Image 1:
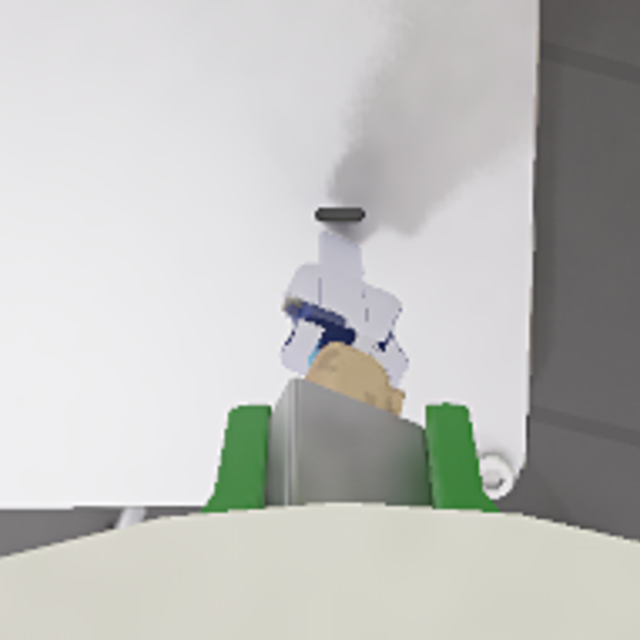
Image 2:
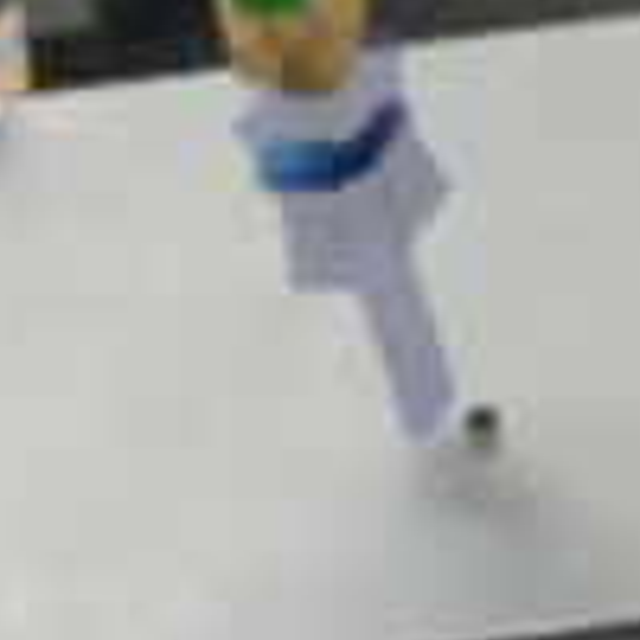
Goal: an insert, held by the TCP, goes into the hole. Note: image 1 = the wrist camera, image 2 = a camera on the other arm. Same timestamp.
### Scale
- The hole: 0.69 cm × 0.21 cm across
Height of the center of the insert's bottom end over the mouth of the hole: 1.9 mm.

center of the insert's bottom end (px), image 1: [339, 243]
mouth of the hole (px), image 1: [339, 214]
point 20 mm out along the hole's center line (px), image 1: [338, 268]
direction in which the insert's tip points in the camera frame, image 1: [-0.03, -0.37, 0.93]
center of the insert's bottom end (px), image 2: [432, 415]
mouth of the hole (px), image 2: [483, 431]
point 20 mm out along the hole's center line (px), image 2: [446, 189]
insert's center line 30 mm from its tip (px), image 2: [312, 60]
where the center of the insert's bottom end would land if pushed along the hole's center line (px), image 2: [435, 437]
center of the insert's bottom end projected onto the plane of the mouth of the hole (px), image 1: [339, 238]

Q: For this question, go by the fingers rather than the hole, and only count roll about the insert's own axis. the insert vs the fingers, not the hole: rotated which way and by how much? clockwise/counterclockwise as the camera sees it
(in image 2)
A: clockwise, 26°

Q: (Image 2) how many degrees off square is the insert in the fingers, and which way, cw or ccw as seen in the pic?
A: 26° cw

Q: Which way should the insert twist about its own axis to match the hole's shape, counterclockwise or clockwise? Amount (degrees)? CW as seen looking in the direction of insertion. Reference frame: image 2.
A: counterclockwise, 26°

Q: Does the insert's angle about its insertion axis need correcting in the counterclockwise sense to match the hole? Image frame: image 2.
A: Yes.

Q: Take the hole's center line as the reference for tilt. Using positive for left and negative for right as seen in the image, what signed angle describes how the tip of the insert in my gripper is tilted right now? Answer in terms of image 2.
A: -8°

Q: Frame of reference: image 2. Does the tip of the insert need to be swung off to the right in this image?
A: No.
